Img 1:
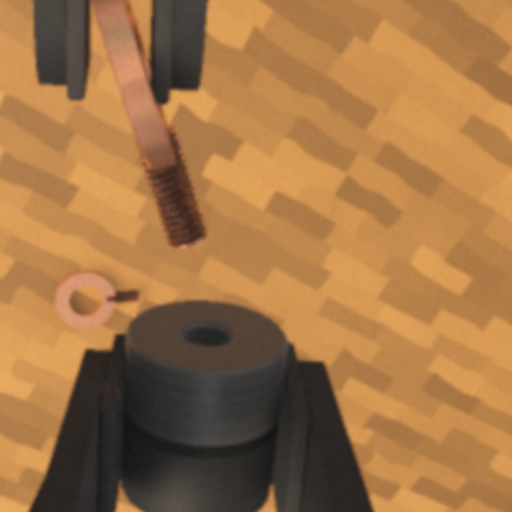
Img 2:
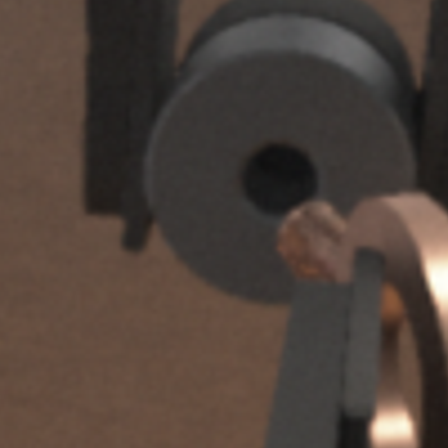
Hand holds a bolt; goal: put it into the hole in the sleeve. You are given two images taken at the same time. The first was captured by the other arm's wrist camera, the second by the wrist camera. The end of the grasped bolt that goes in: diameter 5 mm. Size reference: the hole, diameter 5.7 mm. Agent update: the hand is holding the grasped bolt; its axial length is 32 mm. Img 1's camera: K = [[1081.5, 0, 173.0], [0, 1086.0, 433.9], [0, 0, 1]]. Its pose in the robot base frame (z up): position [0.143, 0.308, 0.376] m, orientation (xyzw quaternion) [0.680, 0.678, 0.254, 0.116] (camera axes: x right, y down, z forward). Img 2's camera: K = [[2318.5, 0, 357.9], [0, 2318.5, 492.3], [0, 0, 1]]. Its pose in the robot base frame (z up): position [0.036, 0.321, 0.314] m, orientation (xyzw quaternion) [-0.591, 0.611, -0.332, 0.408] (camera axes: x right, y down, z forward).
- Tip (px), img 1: [188, 241]
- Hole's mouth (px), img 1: [207, 333]
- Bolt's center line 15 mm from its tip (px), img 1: [148, 115]
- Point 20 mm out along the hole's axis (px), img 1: [219, 174]
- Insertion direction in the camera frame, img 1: [-0.05, 0.85, 0.53]
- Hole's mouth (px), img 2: [279, 182]
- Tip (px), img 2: [311, 234]
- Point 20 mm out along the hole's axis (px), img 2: [259, 275]
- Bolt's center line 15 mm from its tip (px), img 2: [381, 336]
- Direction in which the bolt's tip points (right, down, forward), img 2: [-0.32, -0.53, 0.79]
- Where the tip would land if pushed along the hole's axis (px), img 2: [320, 181]
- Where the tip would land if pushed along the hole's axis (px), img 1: [182, 333]
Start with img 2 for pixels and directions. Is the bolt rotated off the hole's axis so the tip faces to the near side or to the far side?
Near side
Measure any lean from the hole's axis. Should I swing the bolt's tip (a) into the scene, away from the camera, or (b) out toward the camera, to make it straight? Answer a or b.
a
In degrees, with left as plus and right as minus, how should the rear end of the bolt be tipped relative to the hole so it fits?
+21.5°
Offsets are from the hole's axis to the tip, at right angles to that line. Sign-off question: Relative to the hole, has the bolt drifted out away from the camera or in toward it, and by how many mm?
In toward the camera, 0.7 mm
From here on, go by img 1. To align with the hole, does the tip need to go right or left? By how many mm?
3.0 mm right
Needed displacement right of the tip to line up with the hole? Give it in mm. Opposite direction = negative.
+3.0
